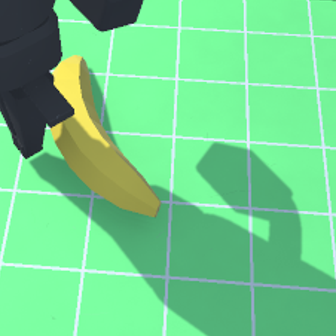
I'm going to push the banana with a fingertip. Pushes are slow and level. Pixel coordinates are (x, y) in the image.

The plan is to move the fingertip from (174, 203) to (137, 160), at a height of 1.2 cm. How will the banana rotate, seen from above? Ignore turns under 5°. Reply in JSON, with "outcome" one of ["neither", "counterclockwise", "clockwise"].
{"outcome": "neither"}
